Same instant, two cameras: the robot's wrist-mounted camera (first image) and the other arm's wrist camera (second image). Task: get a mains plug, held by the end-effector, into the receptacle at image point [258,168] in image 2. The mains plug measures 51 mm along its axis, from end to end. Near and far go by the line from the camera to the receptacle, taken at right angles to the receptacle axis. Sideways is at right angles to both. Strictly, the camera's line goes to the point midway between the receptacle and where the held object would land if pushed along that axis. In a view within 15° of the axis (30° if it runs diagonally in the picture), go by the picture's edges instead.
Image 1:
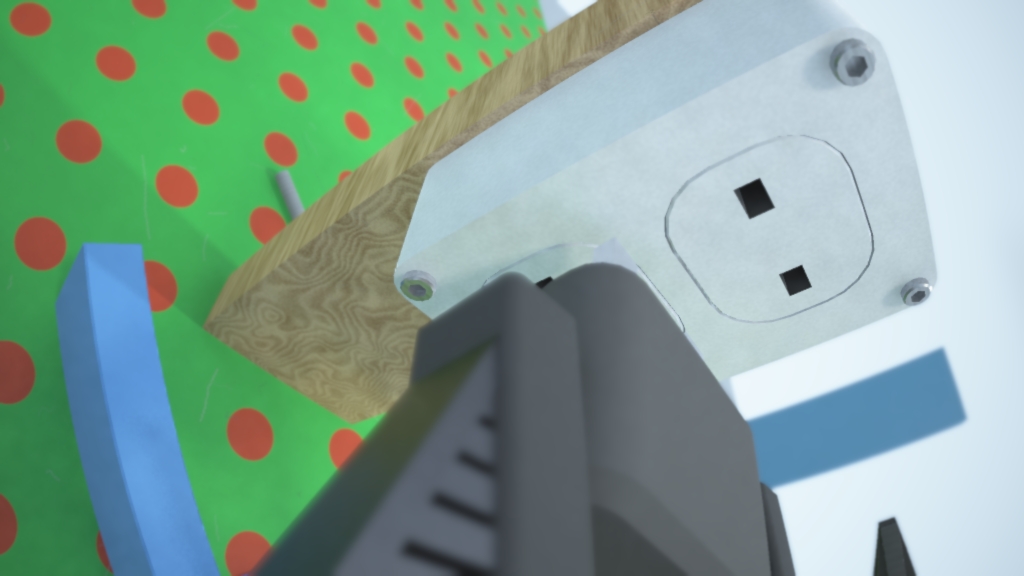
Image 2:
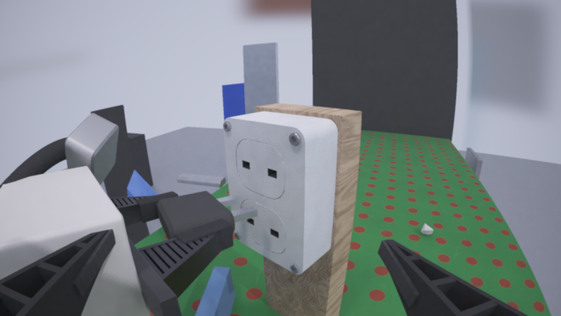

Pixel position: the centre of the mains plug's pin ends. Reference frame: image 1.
(652, 303)
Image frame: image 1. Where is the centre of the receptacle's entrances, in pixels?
(777, 243)
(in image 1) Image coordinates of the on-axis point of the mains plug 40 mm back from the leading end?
(654, 509)
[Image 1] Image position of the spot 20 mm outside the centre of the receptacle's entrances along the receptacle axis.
(807, 337)
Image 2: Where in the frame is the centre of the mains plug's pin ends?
(246, 204)
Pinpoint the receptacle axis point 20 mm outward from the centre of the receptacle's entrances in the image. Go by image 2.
(231, 179)
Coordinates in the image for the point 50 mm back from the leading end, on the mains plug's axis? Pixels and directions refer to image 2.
(165, 223)
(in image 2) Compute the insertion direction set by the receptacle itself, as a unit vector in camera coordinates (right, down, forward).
[0.67, -0.24, 0.70]
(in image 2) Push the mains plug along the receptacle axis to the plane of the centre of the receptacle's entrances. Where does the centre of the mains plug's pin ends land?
(254, 200)
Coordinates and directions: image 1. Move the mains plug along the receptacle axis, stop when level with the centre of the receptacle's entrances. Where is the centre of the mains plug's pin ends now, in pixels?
(649, 275)
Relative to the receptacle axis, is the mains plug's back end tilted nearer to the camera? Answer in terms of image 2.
no
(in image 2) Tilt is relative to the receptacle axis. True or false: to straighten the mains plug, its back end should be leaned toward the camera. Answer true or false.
true
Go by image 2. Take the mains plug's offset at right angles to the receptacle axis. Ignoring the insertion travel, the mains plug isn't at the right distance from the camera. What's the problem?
It's too far from the camera.
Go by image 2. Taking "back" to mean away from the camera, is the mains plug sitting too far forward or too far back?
too far back
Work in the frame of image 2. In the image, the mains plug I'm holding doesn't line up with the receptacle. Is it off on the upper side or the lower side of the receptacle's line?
lower
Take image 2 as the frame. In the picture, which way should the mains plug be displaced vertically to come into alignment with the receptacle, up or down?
Up
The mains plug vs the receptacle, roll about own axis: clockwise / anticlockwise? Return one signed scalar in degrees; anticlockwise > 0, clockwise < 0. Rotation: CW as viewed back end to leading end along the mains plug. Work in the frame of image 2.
3
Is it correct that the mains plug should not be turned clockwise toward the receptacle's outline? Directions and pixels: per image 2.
No
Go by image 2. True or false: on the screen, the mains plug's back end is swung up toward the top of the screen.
True
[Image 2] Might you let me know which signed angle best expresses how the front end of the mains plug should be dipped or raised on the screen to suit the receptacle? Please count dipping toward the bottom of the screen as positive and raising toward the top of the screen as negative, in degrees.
-10°
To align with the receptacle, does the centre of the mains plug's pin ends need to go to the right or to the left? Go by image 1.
right
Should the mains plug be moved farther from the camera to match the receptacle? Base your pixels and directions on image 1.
No
